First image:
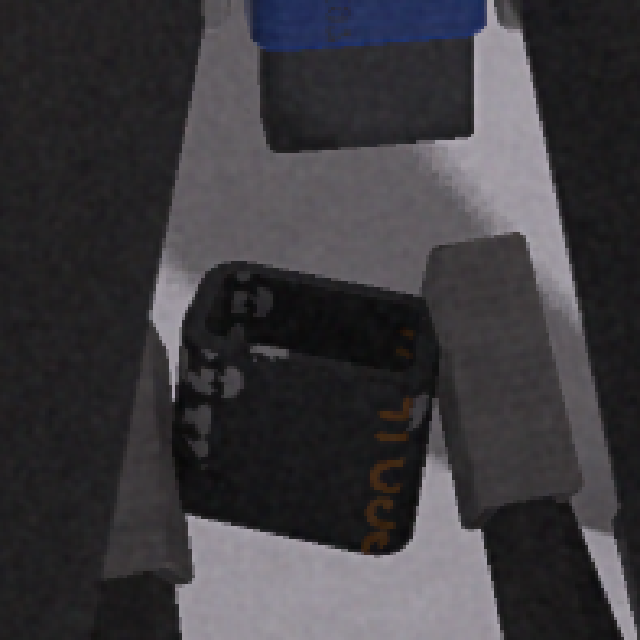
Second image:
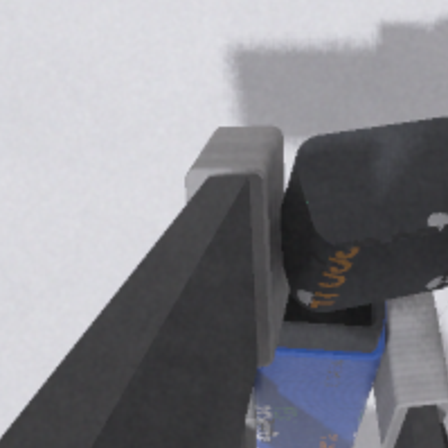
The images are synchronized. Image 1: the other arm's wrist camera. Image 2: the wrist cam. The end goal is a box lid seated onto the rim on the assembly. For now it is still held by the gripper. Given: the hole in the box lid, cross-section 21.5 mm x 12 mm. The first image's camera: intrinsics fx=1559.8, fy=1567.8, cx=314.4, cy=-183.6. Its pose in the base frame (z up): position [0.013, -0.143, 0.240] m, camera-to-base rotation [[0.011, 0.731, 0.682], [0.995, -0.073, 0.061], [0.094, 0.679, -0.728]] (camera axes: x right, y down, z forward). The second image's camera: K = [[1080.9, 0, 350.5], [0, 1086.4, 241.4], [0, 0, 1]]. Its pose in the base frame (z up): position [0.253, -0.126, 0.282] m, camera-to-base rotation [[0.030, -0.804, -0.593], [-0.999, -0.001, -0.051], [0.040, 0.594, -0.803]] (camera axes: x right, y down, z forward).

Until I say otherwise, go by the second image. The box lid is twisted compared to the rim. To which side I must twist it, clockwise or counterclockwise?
Clockwise
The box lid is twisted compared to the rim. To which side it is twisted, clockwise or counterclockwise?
Counterclockwise
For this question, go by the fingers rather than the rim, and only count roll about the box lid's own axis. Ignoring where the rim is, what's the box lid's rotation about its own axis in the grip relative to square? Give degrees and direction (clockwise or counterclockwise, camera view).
17° counterclockwise
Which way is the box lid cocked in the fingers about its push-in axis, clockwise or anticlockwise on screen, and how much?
anticlockwise, 17°
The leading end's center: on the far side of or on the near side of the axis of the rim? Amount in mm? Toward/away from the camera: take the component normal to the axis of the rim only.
0 mm
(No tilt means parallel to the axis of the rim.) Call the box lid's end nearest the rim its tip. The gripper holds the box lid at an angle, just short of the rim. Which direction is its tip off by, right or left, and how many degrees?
Left, 6 degrees
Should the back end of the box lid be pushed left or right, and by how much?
Left, 6°
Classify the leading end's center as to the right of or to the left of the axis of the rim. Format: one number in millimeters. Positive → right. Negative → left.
+6
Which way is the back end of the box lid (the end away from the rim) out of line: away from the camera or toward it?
Away from the camera
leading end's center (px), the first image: (315, 319)
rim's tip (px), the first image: (365, 122)
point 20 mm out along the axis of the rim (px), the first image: (368, 301)
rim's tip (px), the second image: (321, 295)
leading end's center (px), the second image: (368, 249)
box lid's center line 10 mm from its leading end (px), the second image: (384, 216)
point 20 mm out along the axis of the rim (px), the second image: (329, 244)
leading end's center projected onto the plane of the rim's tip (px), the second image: (356, 302)
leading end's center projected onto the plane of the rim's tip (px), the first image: (310, 130)
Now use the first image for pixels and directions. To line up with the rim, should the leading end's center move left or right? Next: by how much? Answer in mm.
6 mm right
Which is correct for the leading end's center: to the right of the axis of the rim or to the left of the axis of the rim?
left
